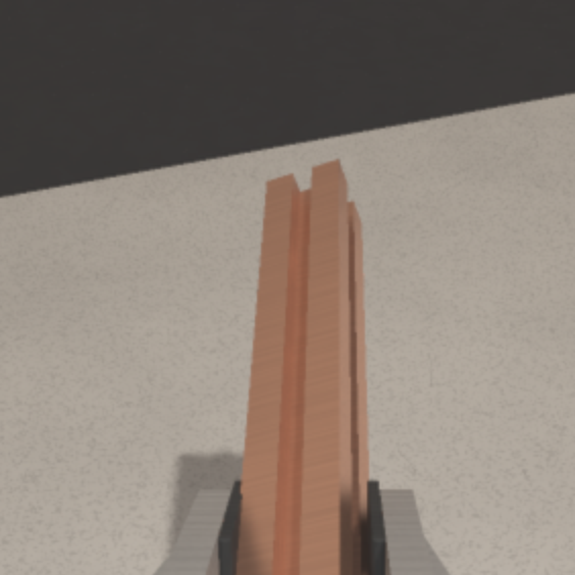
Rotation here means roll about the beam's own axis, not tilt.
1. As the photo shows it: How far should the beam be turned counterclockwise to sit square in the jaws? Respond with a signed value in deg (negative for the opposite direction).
-19
